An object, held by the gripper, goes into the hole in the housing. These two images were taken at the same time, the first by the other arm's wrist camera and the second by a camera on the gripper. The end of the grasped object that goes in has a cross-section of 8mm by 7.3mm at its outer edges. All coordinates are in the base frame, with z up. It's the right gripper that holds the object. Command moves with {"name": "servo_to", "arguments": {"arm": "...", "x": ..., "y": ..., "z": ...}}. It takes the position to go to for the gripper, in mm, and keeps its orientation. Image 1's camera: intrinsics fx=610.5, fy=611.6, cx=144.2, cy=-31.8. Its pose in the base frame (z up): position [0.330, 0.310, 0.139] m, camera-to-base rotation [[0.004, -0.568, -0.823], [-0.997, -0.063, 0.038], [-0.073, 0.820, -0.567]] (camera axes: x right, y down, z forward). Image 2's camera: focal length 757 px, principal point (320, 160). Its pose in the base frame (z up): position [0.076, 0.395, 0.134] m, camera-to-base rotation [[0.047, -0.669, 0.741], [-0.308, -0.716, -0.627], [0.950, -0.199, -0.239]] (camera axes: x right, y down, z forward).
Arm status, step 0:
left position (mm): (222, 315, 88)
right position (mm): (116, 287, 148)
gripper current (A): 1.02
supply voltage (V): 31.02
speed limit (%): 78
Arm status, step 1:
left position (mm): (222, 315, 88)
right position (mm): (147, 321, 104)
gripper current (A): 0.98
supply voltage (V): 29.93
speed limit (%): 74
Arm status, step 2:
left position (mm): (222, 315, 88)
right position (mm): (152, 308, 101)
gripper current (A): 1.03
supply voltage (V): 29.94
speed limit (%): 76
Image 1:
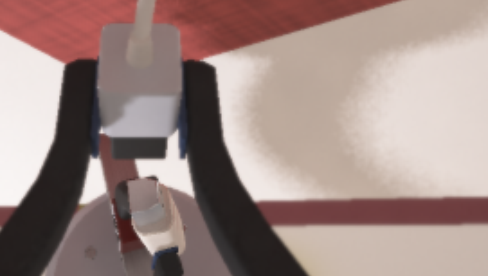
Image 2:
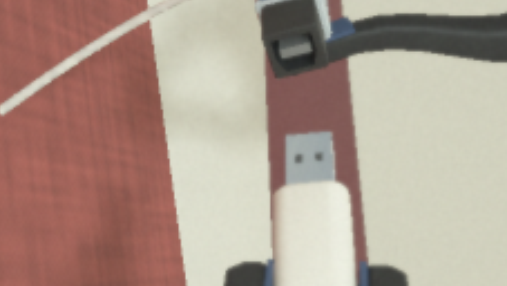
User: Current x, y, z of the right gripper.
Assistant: (152, 308, 101)
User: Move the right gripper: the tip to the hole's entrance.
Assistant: {"name": "servo_to", "arguments": {"arm": "right", "x": 181, "y": 309, "z": 96}}
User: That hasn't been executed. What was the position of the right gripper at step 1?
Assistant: (147, 321, 104)
